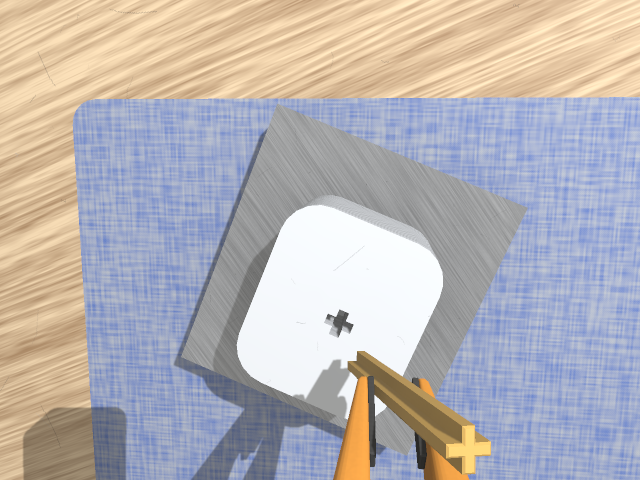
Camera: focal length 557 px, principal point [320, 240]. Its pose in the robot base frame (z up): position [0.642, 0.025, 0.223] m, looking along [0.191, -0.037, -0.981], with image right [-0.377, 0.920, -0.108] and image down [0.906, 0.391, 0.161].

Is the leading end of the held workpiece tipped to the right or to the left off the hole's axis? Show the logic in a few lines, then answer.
Leading end at [360, 364]
50 mm back along its center line: [424, 415]
If it were straight, that would be at [350, 463]
The difference has a component of 65.4 px to the right
At about 5.28 px/mm, that's 65.4 / 5.28 = 12.4 mm
Its back end leans asin(12.4 / 50) = 14° that way, so its leading end points to the left
Final answer: Left
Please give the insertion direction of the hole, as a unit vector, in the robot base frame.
[0.00, 0.00, -1.00]
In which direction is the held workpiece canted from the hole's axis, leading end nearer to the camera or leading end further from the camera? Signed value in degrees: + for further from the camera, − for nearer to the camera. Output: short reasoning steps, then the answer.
Leading end at [360, 364]
50 mm back along its center line: [424, 415]
If it were straight, that would be at [350, 463]
The difference has a component of 54.3 px nearer to the camera
At about 4.83 px/mm, that's 54.3 / 4.83 = 11.2 mm
Its back end leans asin(11.2 / 50) = 13° that way, so its leading end points further from the camera
Final answer: 13
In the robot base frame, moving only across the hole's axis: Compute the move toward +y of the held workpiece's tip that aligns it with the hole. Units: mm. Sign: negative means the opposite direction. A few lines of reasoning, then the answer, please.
Move to the right ≈ -8.1 mm, along [-0.24, 0.97, 0.00]
Move further from the camera ≈ -5.5 mm, along [0.97, 0.24, 0.00]
y: -8.1 × 0.97 + -5.5 × 0.24 = -9.2 mm
Final answer: -9.2
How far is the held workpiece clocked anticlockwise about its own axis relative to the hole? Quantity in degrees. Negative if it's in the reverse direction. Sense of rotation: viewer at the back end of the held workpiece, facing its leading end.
22
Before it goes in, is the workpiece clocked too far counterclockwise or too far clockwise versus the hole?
counterclockwise
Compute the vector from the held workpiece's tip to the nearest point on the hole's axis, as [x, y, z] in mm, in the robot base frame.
[-3.4, -9.2, 0.0]
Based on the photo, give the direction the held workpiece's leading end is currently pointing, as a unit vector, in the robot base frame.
[0.28, -0.19, -0.94]
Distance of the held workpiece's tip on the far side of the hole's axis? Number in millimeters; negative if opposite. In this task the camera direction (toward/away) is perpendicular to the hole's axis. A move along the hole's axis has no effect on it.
5.5
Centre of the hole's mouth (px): [338, 323]
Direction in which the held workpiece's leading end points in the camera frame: [-0.17, 0.03, 0.98]
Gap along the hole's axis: 15.5 mm
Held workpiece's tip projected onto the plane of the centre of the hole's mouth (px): [362, 345]
